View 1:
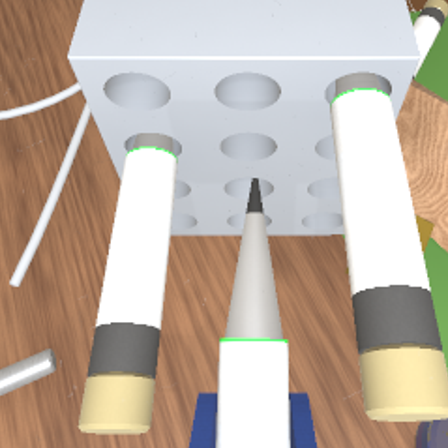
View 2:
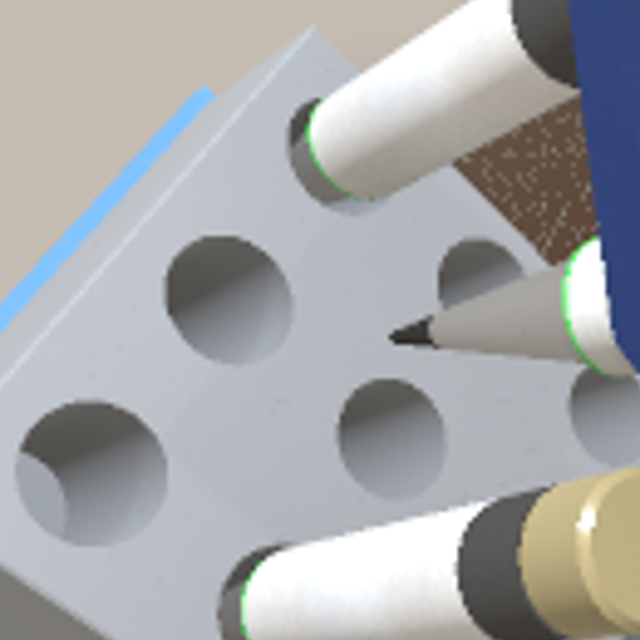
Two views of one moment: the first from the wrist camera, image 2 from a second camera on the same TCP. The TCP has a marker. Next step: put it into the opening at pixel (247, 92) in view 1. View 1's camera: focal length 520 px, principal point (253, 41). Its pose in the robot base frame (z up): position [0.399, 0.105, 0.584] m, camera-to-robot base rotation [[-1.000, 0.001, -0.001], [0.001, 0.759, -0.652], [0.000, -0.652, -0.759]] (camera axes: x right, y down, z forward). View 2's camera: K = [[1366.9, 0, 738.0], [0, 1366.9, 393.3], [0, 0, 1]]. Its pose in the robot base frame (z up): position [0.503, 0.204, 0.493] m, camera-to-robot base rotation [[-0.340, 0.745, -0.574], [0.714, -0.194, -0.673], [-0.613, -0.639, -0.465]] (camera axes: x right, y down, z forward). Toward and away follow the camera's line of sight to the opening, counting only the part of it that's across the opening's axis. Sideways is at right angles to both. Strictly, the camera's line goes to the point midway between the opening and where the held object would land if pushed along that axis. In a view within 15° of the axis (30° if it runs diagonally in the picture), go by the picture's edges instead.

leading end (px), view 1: (255, 178)
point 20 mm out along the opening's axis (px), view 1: (247, 151)
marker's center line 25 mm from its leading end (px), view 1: (254, 267)
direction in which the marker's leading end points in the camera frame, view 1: [0.01, -0.86, 0.51]
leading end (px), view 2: (394, 337)
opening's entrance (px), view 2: (231, 300)
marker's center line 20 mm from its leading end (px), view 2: (489, 324)
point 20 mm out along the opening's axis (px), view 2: (296, 265)
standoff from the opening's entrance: 19.6 mm
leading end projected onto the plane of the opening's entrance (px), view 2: (326, 365)
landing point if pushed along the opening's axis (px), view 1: (254, 123)
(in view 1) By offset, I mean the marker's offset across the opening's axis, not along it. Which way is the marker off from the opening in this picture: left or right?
right
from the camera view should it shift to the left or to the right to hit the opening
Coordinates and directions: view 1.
to the left
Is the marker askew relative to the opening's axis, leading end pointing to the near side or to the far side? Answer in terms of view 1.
near side
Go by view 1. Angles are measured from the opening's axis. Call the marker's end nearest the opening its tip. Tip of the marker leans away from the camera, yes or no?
No
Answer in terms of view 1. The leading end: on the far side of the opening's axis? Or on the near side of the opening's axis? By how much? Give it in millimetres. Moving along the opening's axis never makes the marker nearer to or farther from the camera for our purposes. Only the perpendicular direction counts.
far side, 17.6 mm
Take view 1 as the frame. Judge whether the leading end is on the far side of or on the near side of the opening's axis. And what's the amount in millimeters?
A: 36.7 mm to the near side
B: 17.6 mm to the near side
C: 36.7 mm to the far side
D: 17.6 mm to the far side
D
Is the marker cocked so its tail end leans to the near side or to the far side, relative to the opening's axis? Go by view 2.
far side
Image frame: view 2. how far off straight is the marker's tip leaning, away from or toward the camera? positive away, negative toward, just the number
-4°
